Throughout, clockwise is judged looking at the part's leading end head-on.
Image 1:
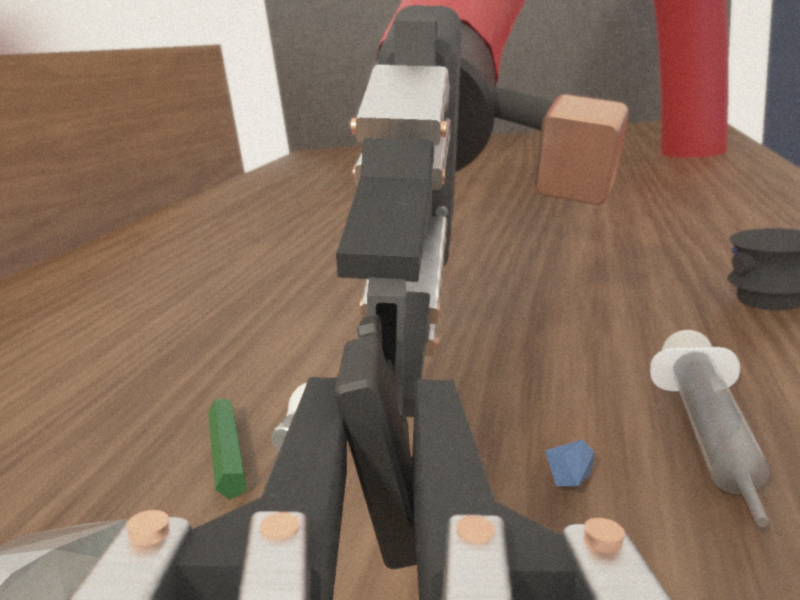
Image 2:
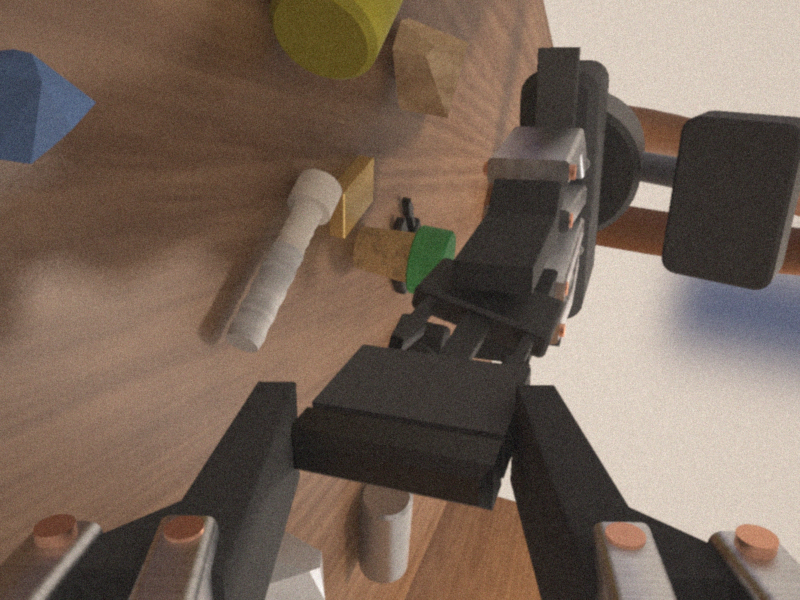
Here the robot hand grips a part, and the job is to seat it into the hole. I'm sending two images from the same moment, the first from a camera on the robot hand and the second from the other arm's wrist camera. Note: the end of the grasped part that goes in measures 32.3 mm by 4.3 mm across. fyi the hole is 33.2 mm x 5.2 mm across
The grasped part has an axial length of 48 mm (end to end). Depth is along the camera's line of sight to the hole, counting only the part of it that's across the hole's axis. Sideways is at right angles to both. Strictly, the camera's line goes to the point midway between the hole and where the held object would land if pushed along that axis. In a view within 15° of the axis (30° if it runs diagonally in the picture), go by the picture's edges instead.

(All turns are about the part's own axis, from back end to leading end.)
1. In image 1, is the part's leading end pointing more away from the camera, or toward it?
away

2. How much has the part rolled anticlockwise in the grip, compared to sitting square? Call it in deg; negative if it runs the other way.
-16

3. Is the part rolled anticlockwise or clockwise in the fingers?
clockwise
